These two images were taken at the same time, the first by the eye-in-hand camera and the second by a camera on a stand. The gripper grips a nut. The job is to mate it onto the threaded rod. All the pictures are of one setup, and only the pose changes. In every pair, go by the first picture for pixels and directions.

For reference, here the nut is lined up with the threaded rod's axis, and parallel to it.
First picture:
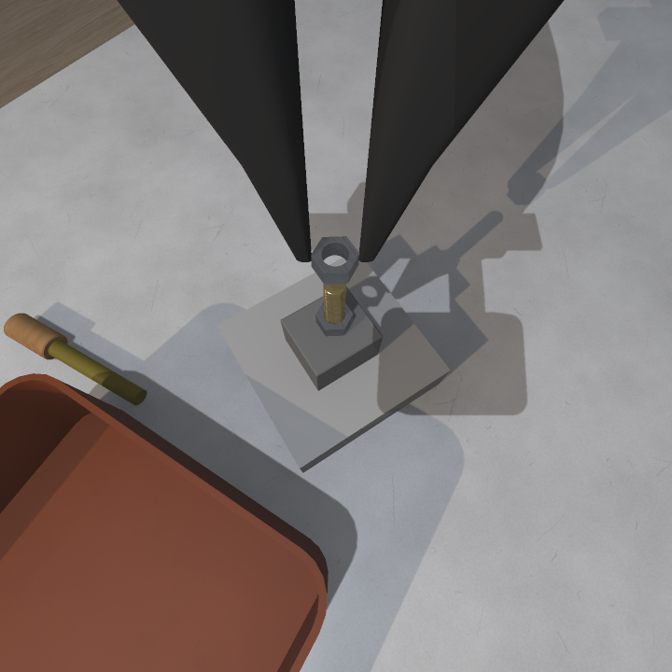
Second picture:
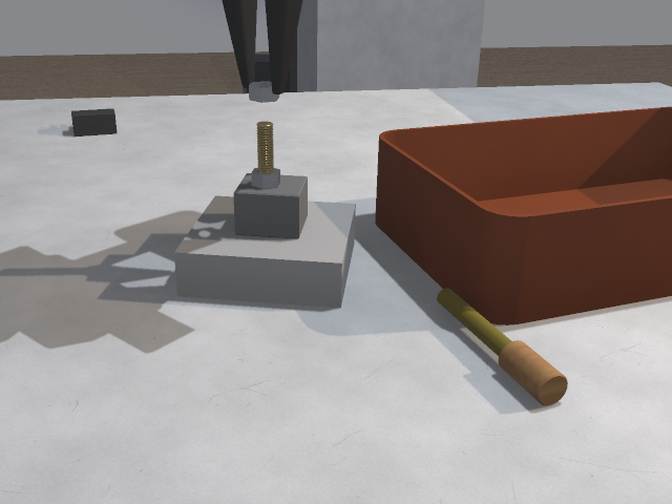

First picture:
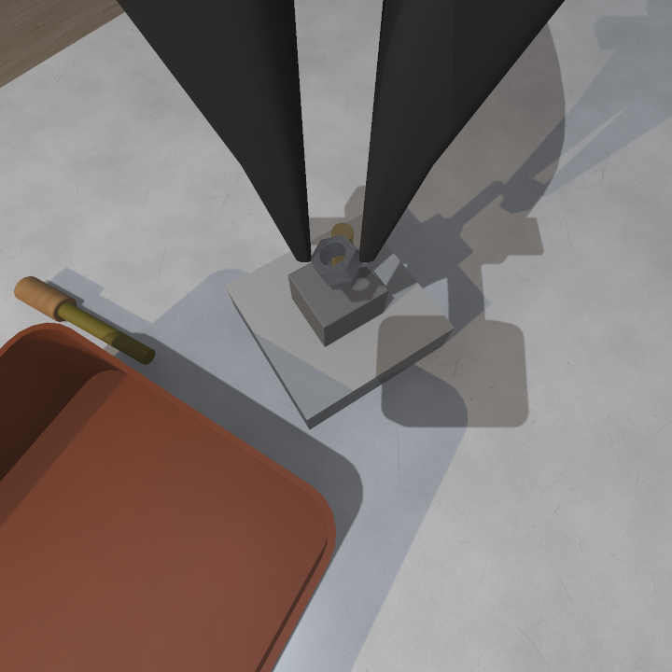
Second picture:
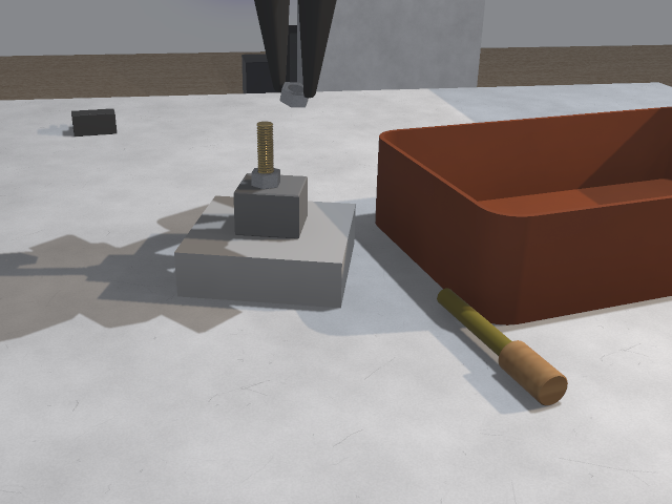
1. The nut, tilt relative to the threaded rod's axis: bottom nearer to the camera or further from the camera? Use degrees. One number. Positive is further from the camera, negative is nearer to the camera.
-2
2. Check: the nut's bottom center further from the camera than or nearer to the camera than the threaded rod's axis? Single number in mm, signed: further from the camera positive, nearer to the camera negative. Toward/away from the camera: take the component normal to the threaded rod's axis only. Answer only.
-19
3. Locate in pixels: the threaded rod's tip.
(342, 231)
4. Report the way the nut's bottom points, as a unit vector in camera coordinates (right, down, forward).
[0.30, 0.42, 0.86]
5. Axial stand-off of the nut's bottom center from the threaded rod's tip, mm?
7 mm

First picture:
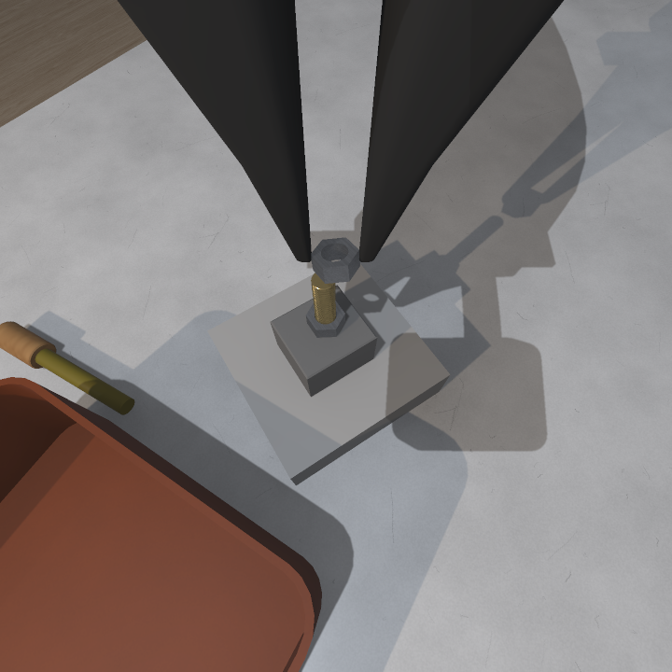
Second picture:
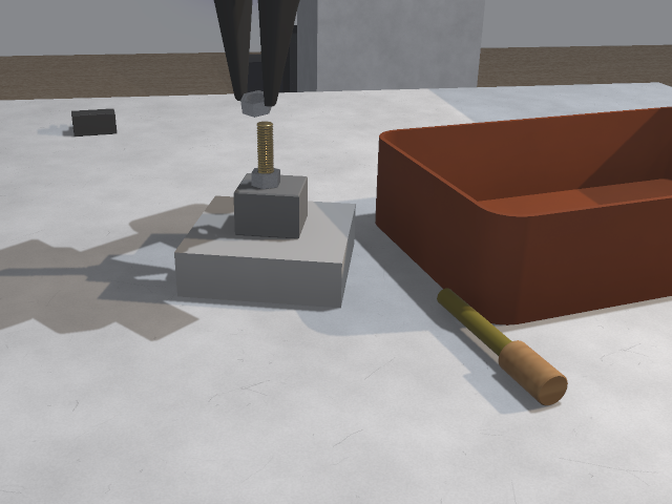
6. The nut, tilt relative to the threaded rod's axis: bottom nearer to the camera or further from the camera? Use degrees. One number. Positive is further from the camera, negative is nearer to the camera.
-13
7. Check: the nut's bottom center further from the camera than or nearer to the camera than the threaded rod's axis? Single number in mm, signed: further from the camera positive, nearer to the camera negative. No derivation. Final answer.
0
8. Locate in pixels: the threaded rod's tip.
(323, 279)
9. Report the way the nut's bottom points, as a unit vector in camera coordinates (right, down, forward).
[0.10, 0.62, 0.78]
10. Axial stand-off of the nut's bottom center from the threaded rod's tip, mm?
5 mm

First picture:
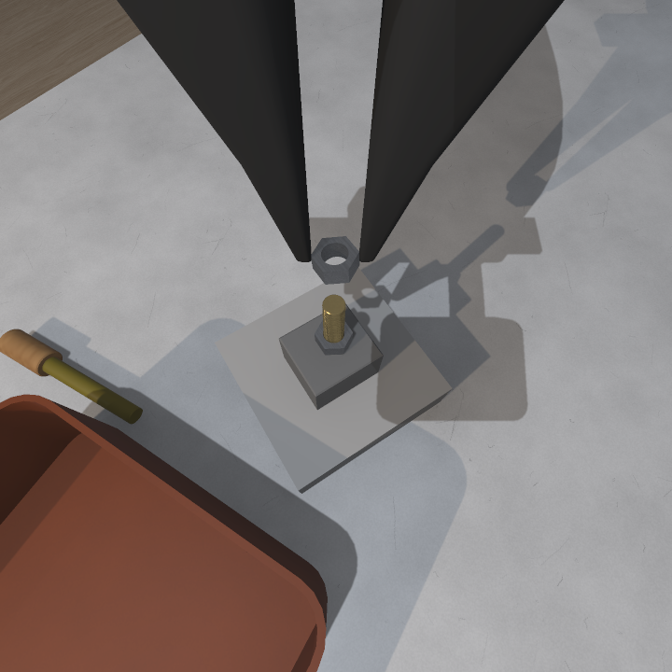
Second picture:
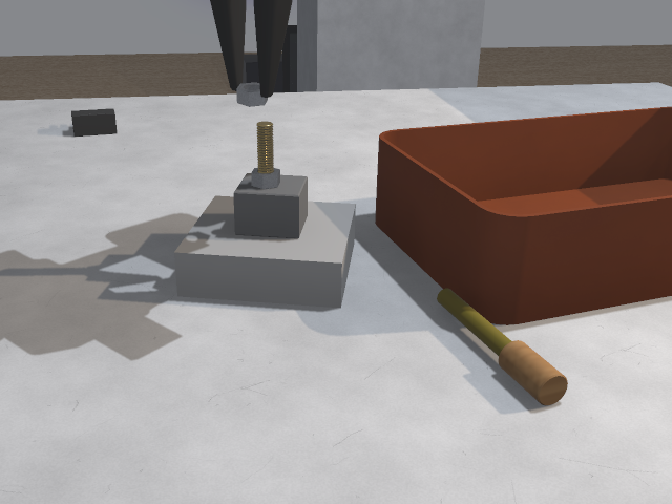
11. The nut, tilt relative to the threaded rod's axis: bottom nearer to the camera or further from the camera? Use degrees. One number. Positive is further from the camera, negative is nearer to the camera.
-4
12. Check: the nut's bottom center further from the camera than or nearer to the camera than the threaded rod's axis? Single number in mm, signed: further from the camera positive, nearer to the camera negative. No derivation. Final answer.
+7
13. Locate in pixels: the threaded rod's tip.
(334, 304)
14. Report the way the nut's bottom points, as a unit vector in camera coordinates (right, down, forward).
[0.08, 0.46, 0.88]
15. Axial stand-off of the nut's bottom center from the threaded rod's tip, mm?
11 mm

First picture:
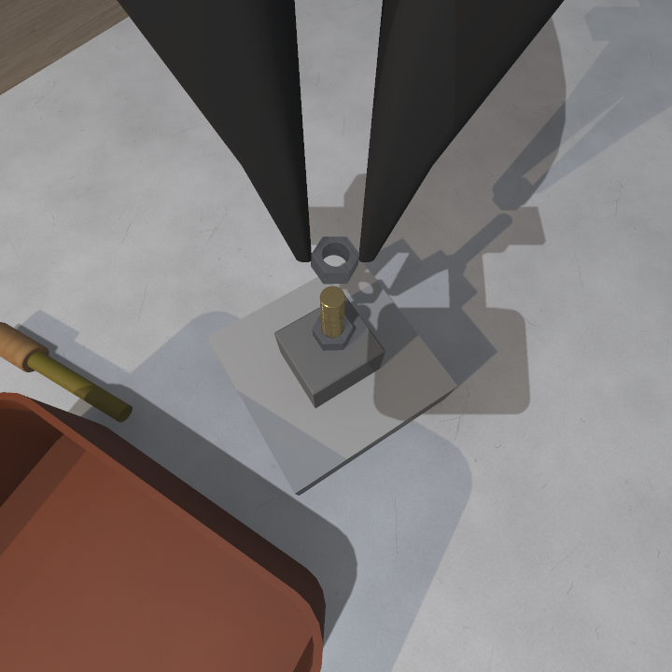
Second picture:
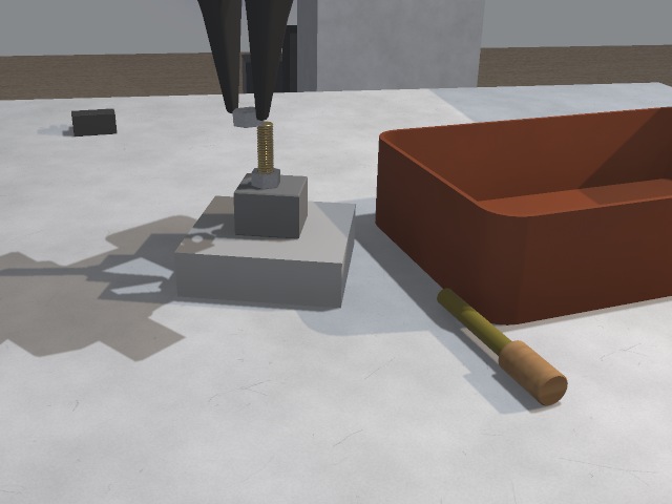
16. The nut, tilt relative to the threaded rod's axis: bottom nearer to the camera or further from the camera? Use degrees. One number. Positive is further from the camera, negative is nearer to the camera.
0
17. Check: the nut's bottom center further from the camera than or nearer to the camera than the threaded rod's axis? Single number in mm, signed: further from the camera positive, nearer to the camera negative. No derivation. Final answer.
+10
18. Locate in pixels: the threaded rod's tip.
(332, 296)
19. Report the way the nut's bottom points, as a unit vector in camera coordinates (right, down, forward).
[-0.06, 0.39, 0.92]
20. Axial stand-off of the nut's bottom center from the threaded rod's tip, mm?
1 mm

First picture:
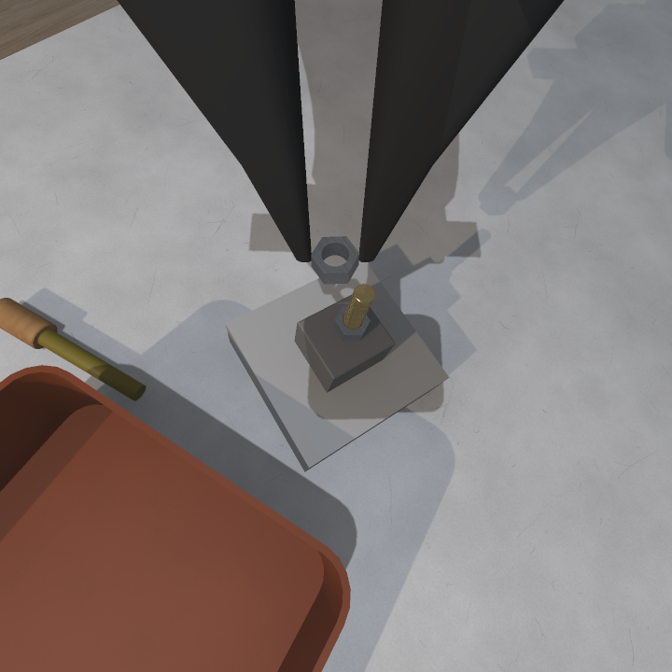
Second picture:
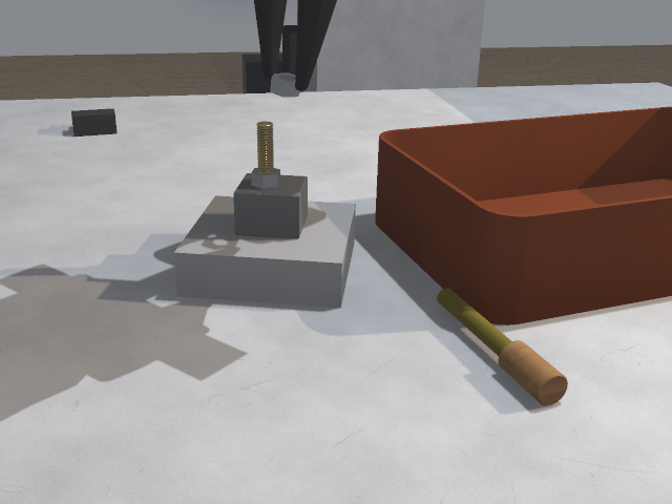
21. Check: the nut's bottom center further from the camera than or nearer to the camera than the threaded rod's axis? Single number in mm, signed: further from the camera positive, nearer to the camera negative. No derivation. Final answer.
-4
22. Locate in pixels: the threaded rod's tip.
(364, 293)
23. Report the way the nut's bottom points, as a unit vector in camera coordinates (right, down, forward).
[0.00, 0.39, 0.92]
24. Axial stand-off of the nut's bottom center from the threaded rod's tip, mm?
17 mm
